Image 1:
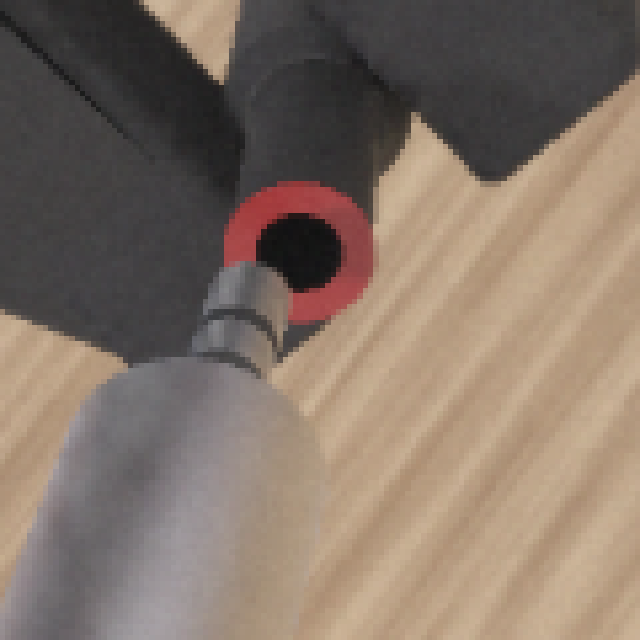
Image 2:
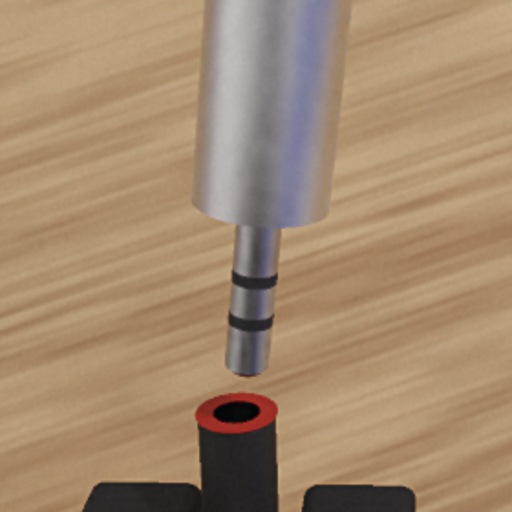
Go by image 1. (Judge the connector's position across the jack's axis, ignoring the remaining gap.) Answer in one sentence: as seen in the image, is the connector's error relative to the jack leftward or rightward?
Its error is leftward.
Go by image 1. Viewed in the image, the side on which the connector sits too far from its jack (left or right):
Left
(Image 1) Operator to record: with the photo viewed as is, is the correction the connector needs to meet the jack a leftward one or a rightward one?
Rightward
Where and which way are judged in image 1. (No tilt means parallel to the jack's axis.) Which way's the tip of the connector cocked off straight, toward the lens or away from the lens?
Toward
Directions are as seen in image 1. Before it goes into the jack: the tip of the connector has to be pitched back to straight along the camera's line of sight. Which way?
Away from the lens
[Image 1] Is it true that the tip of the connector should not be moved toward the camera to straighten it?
Yes
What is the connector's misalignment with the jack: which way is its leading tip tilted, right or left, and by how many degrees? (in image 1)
Right, 5 degrees
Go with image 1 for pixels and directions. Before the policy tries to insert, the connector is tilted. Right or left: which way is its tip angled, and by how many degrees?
Right, 5 degrees
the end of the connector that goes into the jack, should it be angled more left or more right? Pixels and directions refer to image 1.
left
